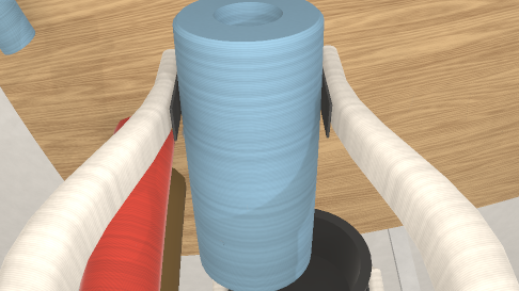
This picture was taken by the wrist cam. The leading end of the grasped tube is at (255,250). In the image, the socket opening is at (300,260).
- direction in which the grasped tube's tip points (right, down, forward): [0.03, 0.93, 0.36]
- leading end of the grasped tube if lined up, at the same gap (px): (301,252)
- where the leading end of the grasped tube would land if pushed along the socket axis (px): (255,258)
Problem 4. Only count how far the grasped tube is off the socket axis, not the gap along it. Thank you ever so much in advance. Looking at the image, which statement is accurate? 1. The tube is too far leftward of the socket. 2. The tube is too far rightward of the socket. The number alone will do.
1
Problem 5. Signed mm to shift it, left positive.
-15.6 mm
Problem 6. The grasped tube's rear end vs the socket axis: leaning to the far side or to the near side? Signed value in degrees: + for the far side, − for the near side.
7
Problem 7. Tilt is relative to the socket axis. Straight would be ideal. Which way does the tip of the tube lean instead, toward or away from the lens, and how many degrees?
Toward the lens, 7°
